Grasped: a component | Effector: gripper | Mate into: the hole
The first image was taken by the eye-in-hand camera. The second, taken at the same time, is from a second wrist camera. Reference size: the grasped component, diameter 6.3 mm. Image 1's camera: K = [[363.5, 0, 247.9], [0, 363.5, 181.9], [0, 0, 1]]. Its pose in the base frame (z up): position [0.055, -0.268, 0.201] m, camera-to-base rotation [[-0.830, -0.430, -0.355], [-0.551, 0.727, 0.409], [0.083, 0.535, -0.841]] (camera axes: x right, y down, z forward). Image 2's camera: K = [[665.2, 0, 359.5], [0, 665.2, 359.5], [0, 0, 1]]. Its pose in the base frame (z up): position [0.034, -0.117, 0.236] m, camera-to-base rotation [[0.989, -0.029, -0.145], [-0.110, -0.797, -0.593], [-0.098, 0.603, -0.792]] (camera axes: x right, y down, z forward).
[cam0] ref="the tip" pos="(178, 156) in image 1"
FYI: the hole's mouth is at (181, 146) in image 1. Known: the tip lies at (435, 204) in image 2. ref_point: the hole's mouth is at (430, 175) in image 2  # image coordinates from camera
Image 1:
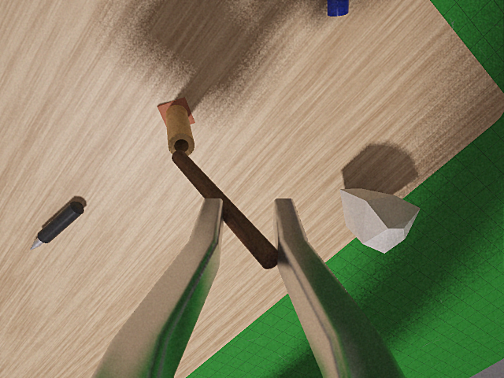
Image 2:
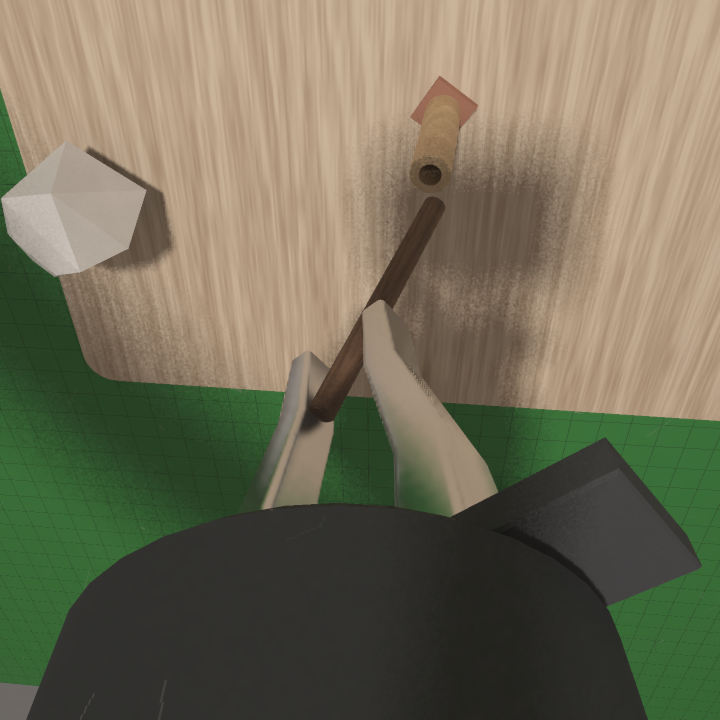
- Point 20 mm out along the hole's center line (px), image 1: (184, 165)
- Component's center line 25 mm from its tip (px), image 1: (201, 182)
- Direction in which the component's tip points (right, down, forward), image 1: [-0.50, -0.45, 0.74]
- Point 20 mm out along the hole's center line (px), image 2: (422, 210)
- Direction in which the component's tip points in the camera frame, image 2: [0.40, -0.75, 0.52]
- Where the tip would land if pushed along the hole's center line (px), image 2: (440, 177)
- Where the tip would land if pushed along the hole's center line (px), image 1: (176, 142)

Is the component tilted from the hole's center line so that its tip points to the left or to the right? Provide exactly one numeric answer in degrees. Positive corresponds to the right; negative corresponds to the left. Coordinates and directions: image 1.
-17

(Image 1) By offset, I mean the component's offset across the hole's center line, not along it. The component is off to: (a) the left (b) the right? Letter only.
a

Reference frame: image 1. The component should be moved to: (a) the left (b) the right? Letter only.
b

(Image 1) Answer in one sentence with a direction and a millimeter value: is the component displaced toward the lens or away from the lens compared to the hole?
It is displaced 2.4 mm toward the lens.

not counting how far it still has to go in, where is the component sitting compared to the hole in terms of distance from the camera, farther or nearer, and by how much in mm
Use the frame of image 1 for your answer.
nearer, 2.4 mm

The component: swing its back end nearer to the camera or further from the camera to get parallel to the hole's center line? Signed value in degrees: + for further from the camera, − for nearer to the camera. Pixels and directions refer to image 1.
-2

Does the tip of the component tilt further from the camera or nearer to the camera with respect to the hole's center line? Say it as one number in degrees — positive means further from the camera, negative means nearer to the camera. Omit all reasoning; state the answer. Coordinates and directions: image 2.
-12

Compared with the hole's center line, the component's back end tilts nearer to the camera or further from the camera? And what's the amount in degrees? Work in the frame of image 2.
12 degrees further

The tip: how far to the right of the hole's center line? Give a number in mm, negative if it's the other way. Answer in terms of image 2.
3.1
